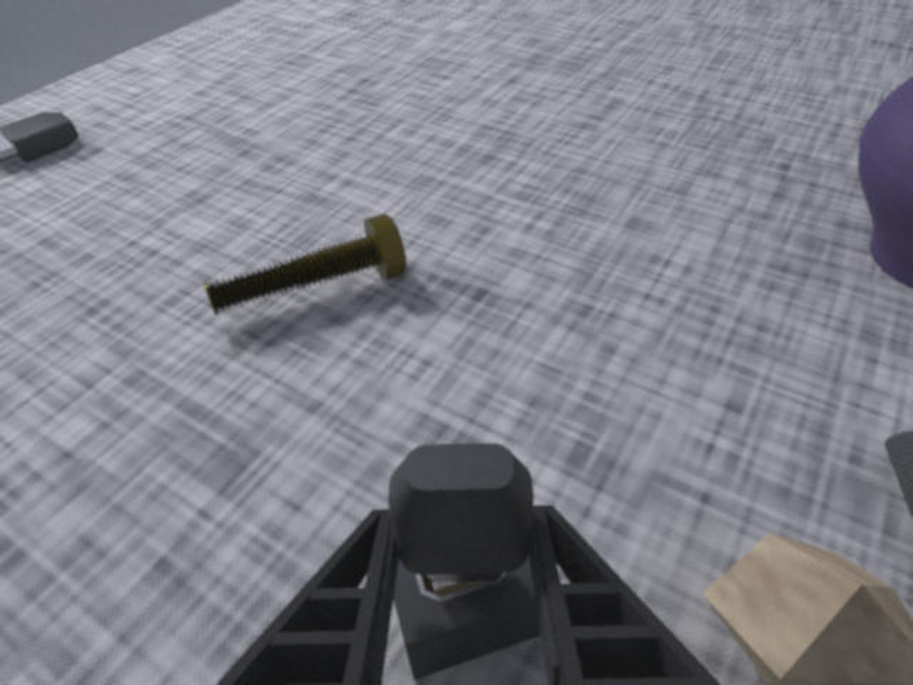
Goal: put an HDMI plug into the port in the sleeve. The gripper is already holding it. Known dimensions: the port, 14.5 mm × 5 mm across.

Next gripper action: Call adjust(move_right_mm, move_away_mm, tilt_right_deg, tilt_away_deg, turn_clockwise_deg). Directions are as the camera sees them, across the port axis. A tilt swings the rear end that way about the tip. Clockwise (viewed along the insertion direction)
adjust(-0.1, 0.2, 0, 0, -17)
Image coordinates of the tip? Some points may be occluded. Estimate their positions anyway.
(464, 569)
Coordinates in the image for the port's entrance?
(464, 574)
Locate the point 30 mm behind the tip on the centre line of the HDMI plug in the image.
(459, 472)
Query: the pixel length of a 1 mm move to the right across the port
5.8
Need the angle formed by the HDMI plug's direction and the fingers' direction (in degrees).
65°
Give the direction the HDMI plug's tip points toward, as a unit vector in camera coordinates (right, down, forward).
[0.03, 0.69, 0.72]
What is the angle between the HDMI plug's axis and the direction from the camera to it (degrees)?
24°
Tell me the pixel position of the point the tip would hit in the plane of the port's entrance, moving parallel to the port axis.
(465, 575)
